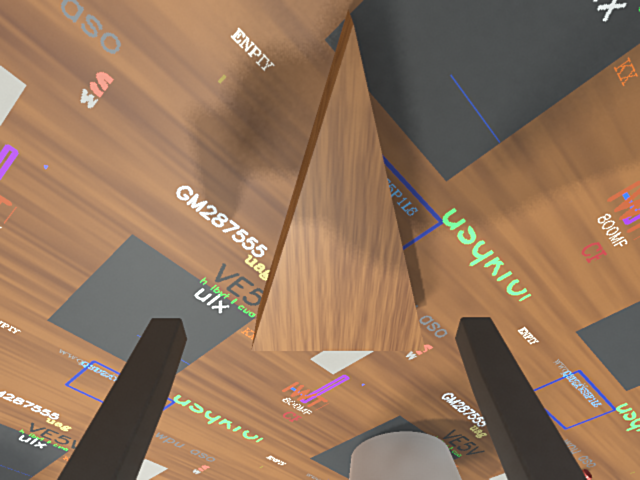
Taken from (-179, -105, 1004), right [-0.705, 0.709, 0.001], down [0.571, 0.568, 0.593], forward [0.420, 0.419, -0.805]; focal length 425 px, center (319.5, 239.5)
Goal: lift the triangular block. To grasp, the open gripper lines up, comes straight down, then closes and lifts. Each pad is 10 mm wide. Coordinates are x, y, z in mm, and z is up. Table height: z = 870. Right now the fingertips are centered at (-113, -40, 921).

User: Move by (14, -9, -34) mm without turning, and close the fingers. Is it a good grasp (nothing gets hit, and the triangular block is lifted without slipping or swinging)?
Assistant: No.

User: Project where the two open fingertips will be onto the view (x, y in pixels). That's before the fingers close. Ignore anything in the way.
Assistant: (164, 262) and (383, 262)

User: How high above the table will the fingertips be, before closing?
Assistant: 17 mm

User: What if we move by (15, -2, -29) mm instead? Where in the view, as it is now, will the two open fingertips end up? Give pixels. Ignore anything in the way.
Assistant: (177, 285) and (398, 285)

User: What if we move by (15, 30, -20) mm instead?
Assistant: (245, 346) and (457, 345)

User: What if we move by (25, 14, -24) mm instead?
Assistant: (194, 330) and (405, 330)
